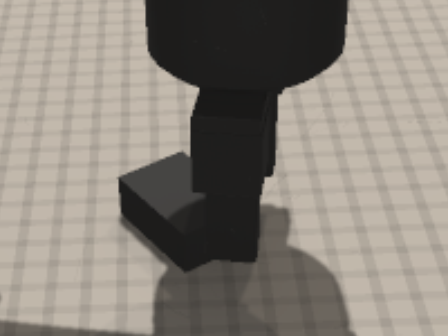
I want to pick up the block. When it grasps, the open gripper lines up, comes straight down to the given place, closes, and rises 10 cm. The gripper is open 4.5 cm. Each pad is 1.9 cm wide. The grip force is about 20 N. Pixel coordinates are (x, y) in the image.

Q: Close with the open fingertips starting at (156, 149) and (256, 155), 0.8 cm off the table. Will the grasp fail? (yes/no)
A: yes
